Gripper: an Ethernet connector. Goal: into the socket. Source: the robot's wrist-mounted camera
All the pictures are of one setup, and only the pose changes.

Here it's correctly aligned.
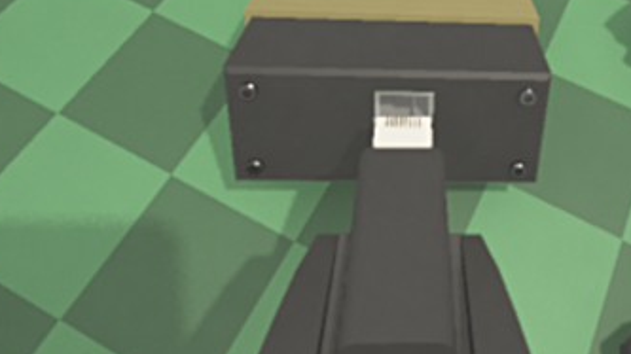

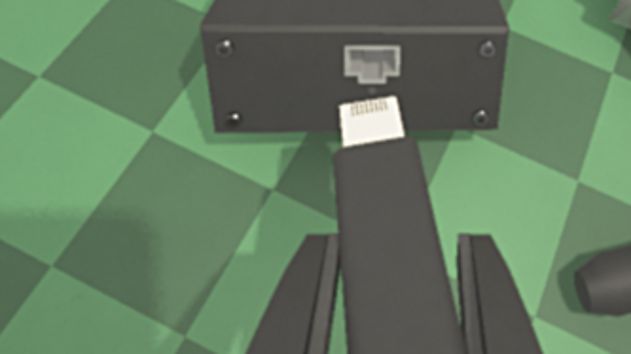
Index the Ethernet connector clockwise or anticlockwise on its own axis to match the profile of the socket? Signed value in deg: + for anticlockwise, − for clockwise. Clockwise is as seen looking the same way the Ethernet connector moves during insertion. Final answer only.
-6

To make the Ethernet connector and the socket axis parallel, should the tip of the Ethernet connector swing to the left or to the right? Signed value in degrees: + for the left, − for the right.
-7

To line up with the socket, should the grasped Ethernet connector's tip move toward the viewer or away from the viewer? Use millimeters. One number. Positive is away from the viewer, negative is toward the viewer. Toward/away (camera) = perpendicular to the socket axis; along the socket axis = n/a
1.5

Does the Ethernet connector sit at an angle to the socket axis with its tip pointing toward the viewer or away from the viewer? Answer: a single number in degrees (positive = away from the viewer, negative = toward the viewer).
-6

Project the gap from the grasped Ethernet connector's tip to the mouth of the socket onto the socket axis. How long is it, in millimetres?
23.3 mm

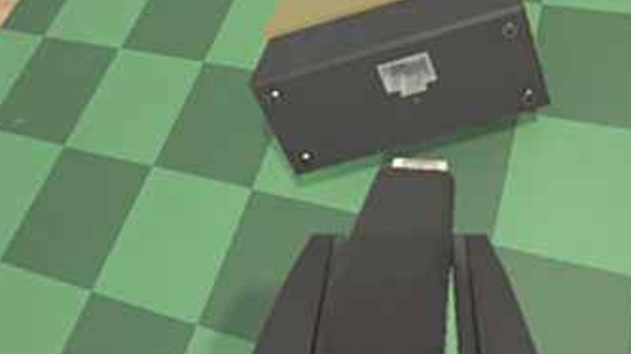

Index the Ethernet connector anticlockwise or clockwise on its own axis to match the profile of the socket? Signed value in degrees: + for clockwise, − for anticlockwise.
-20

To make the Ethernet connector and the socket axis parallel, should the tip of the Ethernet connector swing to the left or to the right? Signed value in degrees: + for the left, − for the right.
5

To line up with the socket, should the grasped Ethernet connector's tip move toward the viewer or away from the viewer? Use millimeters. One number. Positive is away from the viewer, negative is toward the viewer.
-9.6

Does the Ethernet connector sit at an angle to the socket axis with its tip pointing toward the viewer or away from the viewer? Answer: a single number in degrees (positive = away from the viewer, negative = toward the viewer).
19

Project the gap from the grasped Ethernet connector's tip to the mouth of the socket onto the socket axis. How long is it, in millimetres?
28.7 mm

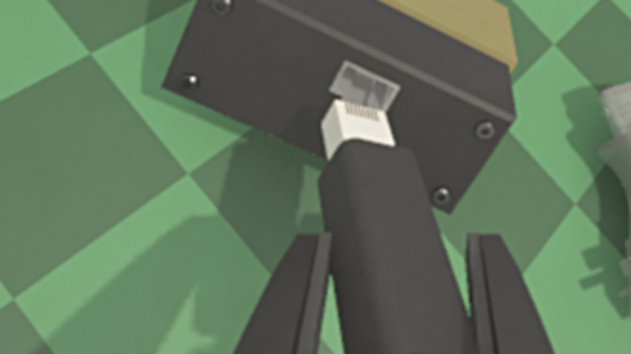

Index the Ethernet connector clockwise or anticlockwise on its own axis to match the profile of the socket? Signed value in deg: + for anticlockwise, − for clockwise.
2

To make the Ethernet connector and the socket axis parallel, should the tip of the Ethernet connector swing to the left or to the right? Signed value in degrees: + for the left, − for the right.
-20

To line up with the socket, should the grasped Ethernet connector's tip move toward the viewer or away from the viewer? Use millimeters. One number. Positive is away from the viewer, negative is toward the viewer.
-3.2

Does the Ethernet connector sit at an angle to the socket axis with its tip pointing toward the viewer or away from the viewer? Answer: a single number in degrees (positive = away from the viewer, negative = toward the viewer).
-4

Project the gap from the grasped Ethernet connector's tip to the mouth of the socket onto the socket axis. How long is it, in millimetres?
7.3 mm

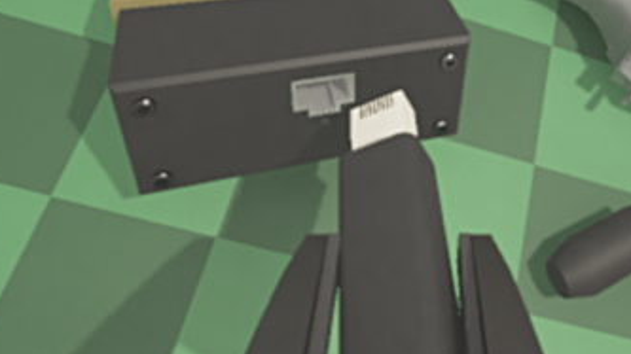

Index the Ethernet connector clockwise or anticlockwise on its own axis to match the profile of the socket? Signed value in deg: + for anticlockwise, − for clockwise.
-26

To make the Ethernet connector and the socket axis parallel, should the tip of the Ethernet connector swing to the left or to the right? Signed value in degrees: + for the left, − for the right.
10

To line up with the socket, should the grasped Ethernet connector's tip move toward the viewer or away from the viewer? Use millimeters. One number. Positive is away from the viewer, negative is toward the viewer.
-2.2

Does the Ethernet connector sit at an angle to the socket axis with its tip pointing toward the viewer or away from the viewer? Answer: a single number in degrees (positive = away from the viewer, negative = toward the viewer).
3

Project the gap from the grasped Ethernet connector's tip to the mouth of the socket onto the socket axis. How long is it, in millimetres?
8.6 mm

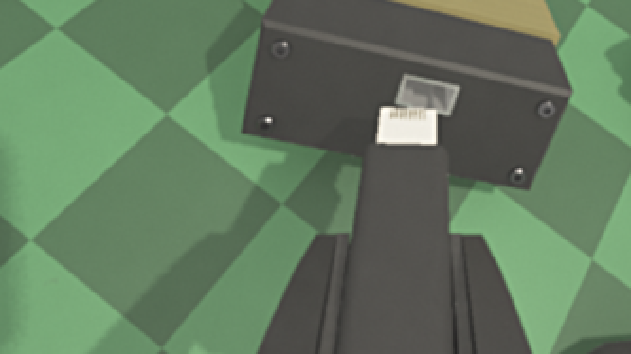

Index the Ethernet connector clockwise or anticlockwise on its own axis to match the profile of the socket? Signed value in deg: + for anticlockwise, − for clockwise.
-13

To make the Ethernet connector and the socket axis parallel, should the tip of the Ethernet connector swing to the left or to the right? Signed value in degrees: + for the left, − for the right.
1

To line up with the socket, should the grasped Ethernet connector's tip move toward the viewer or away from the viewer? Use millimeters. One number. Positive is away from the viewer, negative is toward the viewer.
1.2

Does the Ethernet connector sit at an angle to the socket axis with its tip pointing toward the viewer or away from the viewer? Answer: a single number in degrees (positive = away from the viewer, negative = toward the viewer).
-3

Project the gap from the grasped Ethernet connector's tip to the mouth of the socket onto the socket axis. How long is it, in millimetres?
11.5 mm

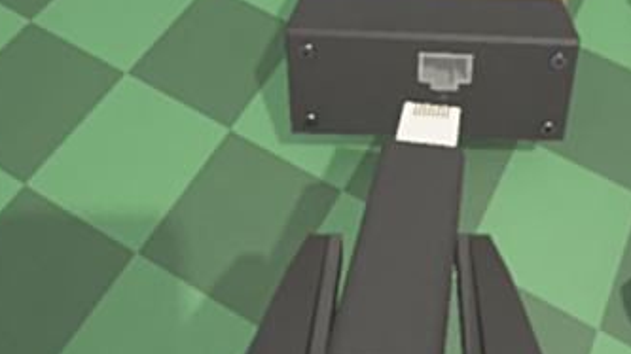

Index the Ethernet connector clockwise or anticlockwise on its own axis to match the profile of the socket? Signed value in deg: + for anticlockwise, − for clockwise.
0

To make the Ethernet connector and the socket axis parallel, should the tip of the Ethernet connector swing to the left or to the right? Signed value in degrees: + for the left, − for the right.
7

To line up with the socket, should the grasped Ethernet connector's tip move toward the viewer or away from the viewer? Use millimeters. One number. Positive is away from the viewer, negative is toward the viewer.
2.9

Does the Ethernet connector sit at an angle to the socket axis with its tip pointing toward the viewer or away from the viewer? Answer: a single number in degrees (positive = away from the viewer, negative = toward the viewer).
-5

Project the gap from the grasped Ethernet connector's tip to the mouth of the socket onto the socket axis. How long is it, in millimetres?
25.0 mm

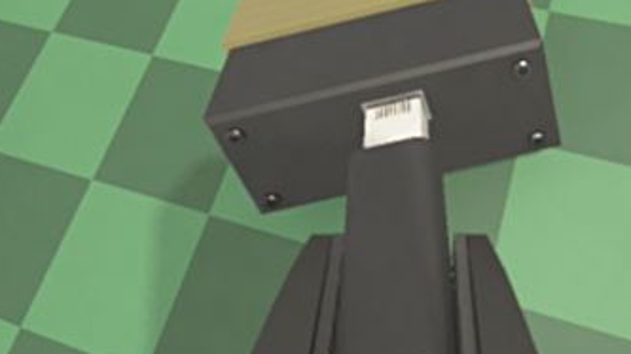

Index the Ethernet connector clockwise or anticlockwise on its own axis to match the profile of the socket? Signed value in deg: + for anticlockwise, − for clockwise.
0

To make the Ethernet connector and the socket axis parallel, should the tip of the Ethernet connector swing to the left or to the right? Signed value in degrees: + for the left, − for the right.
0

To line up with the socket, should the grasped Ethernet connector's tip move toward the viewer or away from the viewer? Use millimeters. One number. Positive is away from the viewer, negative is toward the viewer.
0.1

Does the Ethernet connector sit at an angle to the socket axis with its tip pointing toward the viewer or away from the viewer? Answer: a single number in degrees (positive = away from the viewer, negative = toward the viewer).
0

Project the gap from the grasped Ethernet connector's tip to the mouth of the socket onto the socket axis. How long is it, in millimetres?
1.1 mm
